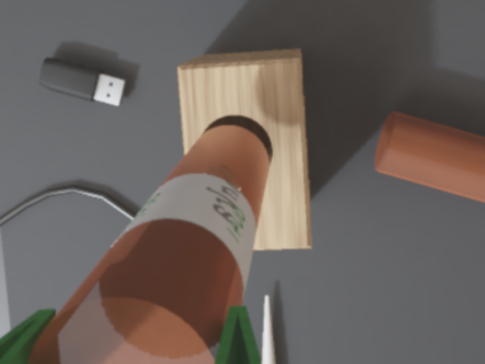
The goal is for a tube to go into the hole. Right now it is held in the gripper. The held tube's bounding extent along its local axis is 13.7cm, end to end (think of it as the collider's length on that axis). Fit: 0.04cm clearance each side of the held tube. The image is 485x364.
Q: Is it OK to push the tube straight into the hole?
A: Yes. It's lined up and straight, so guide it straight in.
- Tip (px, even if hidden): (229, 164)
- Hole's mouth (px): (235, 151)
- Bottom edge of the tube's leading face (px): (229, 199)
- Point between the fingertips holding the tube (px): (144, 344)
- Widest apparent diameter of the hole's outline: 75 px
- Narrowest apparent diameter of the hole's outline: 73 px
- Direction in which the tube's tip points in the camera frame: [0.07, -0.11, 0.99]

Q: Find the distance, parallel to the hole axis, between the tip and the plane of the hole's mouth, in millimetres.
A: Unclear from nearly end-on: about 9 to 35 mm. A look from the side would help.
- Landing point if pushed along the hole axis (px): (235, 151)
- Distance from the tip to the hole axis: 0 mm
